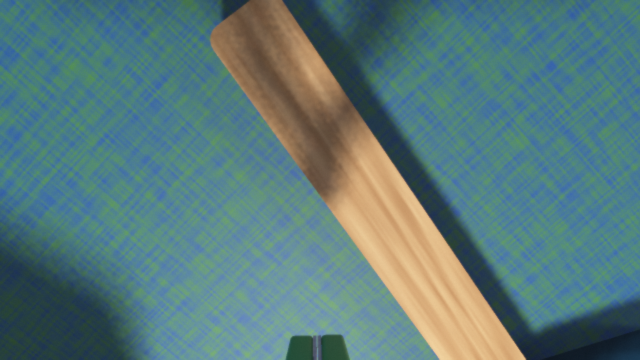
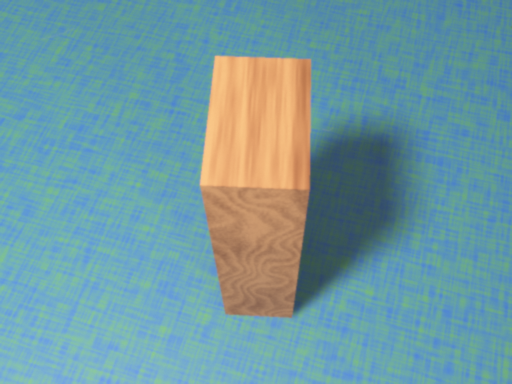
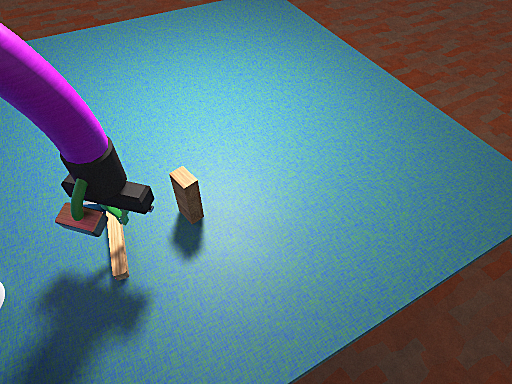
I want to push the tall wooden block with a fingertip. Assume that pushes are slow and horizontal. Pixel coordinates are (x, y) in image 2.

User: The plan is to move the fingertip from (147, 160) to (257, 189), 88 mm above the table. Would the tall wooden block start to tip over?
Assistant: Yes

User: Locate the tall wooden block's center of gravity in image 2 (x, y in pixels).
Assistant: (260, 210)
